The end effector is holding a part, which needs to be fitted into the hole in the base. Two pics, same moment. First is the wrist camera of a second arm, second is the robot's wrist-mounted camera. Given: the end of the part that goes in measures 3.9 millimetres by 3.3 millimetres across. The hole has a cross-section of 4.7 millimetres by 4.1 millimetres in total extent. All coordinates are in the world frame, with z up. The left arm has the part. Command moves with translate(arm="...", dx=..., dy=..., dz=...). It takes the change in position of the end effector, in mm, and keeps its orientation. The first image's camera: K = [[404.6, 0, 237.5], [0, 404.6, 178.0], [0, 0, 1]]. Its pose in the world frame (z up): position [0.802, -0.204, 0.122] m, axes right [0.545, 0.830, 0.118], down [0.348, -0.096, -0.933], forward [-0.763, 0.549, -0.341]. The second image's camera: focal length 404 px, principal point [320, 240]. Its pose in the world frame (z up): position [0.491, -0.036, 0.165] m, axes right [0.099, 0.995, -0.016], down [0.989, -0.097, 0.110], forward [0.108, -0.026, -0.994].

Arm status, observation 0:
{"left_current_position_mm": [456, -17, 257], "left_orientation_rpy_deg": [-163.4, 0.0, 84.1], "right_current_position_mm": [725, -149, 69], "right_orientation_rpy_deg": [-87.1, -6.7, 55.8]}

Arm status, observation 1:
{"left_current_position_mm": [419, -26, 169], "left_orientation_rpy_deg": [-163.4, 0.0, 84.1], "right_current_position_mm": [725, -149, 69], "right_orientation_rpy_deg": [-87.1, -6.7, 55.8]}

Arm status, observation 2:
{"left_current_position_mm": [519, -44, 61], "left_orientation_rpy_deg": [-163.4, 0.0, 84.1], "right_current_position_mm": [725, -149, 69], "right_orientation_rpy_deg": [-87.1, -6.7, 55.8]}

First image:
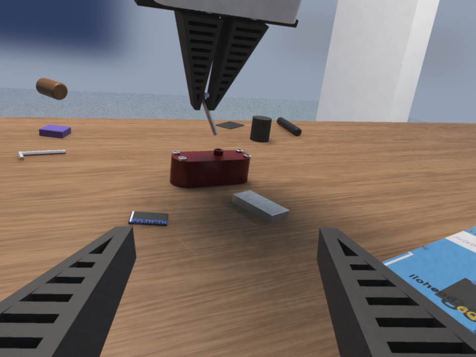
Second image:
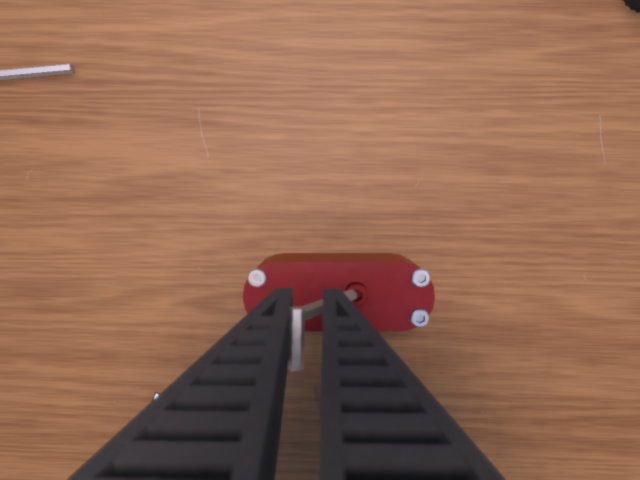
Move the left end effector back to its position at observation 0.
translate(arm="left", dx=-63, dy=27, dz=196)

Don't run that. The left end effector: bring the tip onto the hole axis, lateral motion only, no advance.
translate(arm="left", dx=4, dy=2, dz=0)
